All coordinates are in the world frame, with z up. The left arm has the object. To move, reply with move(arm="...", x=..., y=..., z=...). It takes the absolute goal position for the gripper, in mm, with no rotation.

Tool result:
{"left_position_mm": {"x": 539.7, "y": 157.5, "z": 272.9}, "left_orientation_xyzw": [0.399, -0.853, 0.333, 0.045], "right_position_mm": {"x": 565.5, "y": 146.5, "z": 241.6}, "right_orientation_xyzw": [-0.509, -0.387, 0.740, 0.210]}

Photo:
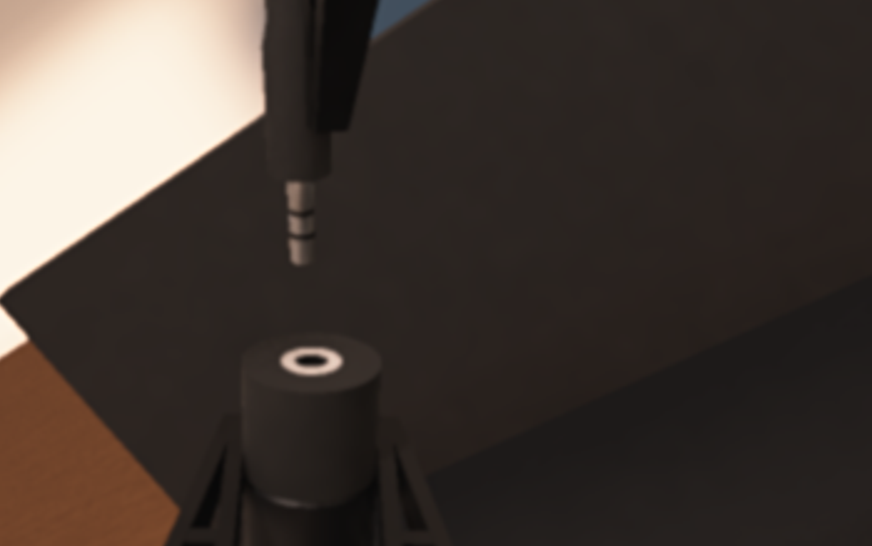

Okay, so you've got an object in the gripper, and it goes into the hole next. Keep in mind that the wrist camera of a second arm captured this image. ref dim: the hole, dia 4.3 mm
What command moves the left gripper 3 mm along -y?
move(arm="left", x=539.7, y=154.5, z=272.9)
